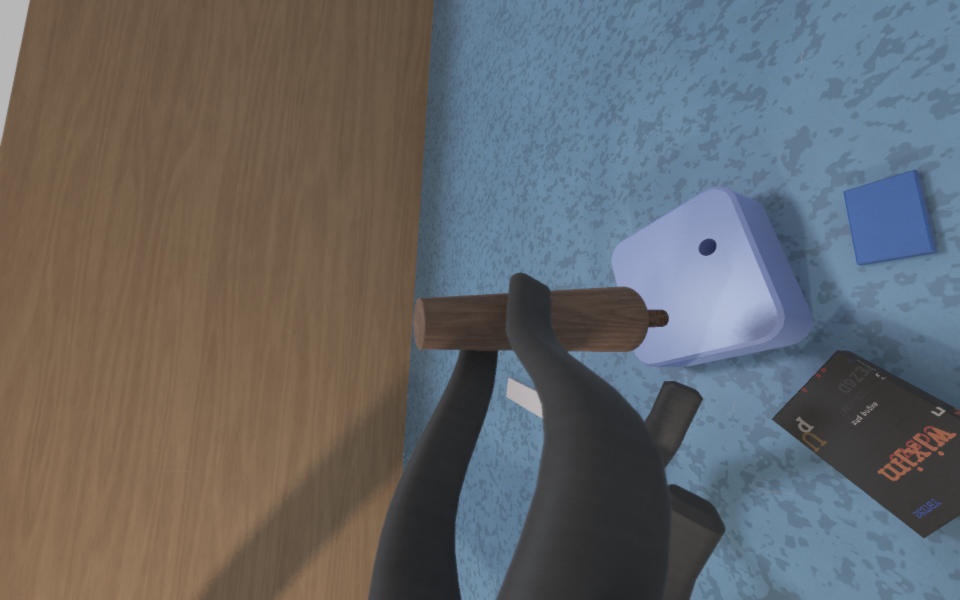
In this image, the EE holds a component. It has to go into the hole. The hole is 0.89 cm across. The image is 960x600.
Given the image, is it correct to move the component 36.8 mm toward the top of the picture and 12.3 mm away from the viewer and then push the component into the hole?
No. Tilt the component's rear end 6 degrees toward the top of the picture and 4 degrees toward the viewer, pivoting on its leading end. Then make that move, and guide it straight in.
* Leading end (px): (661, 318)
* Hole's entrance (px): (707, 247)
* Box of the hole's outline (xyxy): [698, 238, 716, 255]
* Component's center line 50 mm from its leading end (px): (569, 320)
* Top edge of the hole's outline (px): (710, 238)
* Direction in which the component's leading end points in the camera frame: [0.92, 0.00, 0.38]
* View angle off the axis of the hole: 31 degrees
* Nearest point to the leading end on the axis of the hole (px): (660, 233)
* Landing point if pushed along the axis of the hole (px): (710, 323)
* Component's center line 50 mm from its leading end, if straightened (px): (578, 309)
